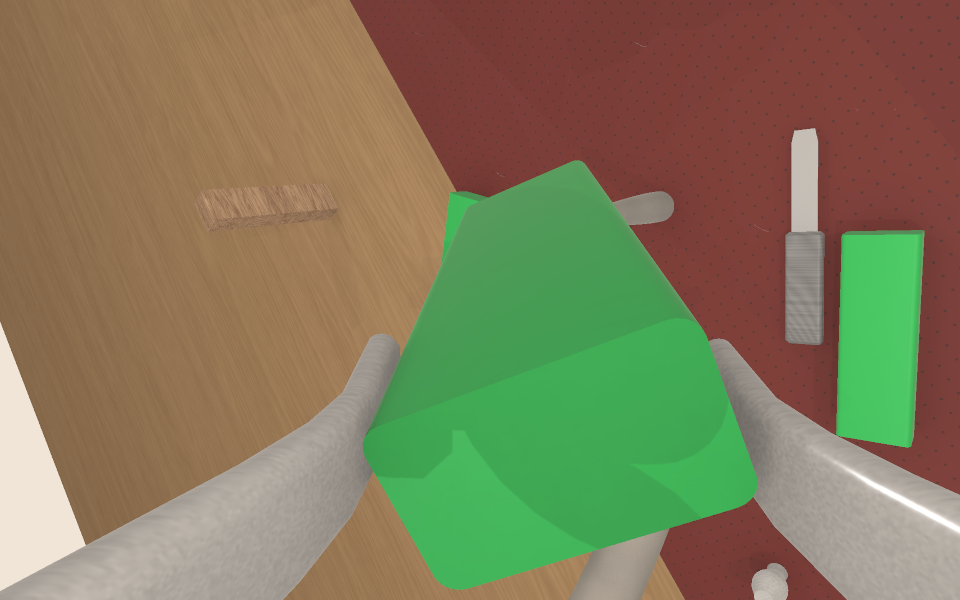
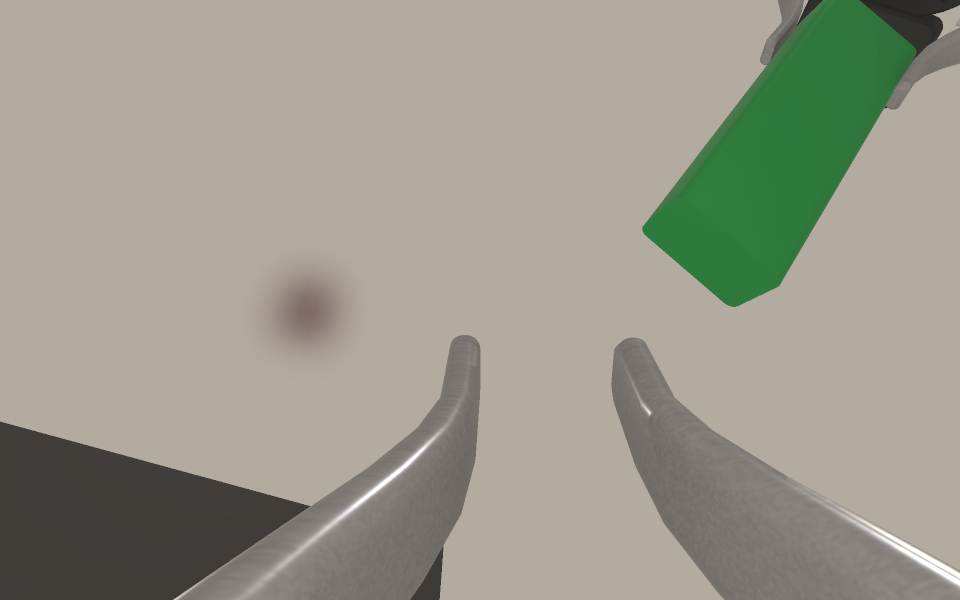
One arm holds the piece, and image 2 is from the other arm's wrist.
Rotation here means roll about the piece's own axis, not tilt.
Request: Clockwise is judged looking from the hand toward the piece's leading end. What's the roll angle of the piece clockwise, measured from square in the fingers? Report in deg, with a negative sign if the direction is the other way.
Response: -24.2
